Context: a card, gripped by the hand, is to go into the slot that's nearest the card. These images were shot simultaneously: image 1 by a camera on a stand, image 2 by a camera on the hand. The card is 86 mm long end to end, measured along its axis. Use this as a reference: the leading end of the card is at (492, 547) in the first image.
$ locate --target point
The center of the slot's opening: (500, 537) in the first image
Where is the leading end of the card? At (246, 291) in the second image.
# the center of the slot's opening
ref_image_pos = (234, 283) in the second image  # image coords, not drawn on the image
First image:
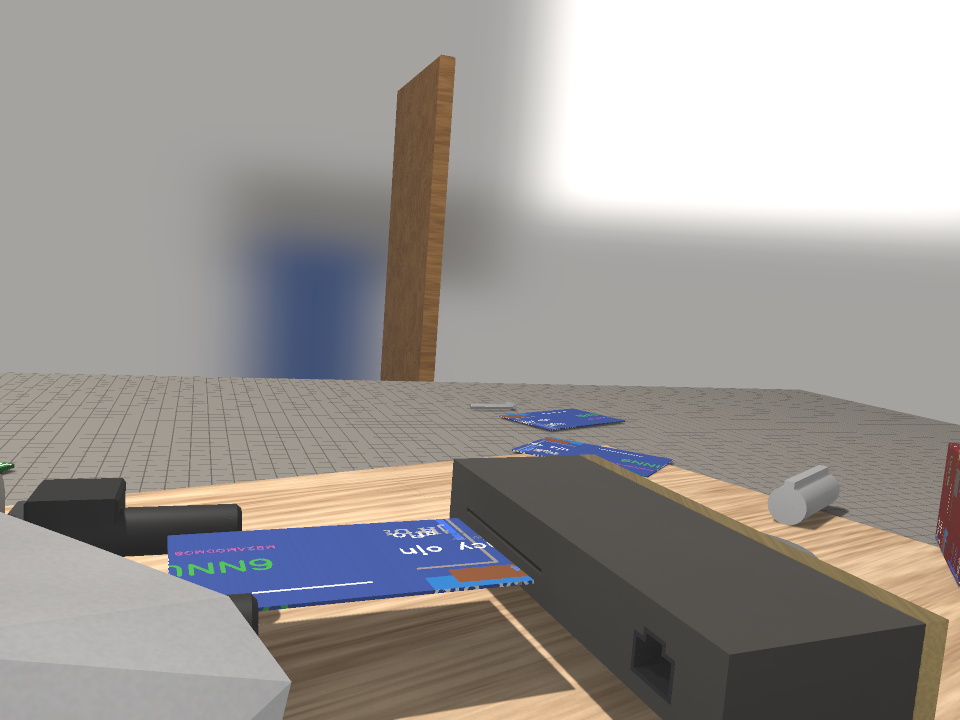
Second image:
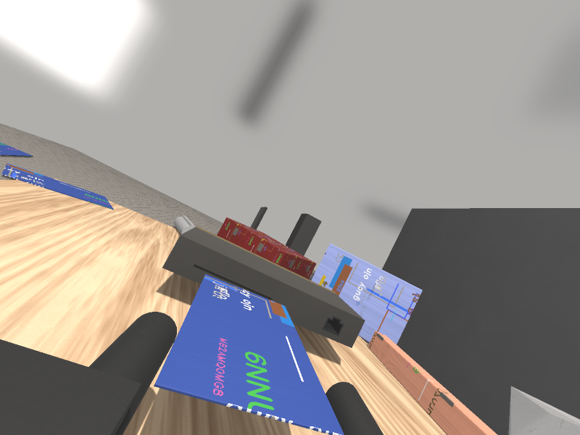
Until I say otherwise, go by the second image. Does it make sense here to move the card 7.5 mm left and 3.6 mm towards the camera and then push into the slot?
Yes. It's already straight, so go ahead.
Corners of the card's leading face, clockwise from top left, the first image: (459, 519), (532, 578), (531, 581), (459, 521)
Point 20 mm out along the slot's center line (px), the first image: (437, 541)
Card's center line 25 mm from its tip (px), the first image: (408, 553)
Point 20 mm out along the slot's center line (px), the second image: (233, 295)
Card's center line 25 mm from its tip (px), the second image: (248, 309)
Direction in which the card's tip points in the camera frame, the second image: [-0.22, -0.06, 0.97]
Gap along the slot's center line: 6.2 mm
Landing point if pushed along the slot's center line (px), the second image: (246, 287)
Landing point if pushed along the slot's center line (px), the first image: (511, 545)
